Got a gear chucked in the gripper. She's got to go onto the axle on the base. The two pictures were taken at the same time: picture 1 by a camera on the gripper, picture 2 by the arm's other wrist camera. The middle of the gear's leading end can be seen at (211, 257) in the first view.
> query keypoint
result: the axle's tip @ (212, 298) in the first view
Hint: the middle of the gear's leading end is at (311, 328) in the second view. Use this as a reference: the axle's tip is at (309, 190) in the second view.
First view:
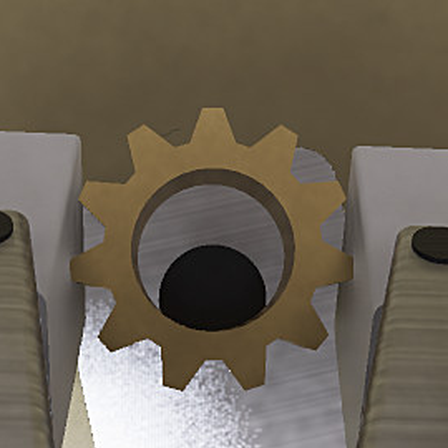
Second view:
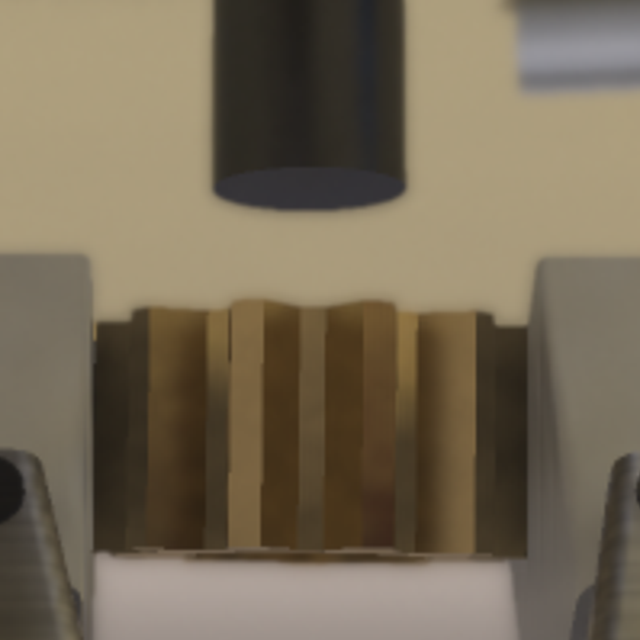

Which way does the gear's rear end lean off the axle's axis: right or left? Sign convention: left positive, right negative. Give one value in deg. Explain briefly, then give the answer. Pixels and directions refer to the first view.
Leading end at (211, 257)
10 mm back along its center line: (212, 251)
If it were straight, that would be at (211, 257)
The difference has a component of 1.6 px right
At about 11.03 px/mm, that's 1.6 / 11.03 = 0.1 mm
Its rear end leans asin(0.1 / 10) = 1° that way, so its leading end points left
So: -1
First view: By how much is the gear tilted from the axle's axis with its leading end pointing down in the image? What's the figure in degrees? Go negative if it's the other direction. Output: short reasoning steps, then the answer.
Leading end at (211, 257)
10 mm back along its center line: (212, 251)
If it were straight, that would be at (211, 257)
The difference has a component of 5.4 px up in the image
At about 11.02 px/mm, that's 5.4 / 11.02 = 0.5 mm
Its rear end leans asin(0.5 / 10) = 3° that way, so its leading end points down in the image
So: 3
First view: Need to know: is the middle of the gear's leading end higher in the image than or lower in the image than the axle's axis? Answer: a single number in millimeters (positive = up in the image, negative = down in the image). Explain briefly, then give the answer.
Leading end at (211, 257), axle at (212, 298)
Gap along the axis ≈ 7.3 mm
Pushed straight on, it lands at (211, 257)
Its miss has a component of 40.8 px up in the image
Scale that way ≈ 9.59 px/mm
Offset = 40.8 / 9.59 = 4.3 mm
So: 4.3
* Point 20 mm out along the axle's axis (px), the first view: (212, 305)
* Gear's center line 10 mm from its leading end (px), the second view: (309, 499)
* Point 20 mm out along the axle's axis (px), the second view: (310, 538)
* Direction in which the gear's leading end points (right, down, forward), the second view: [0.01, -1.00, 0.09]
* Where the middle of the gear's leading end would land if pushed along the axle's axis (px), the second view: (310, 207)
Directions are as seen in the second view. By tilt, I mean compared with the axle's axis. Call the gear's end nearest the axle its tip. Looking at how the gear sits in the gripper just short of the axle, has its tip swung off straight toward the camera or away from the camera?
Its tip has swung 3° toward the camera.
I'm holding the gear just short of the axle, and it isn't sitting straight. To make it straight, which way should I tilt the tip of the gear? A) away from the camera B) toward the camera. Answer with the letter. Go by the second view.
A
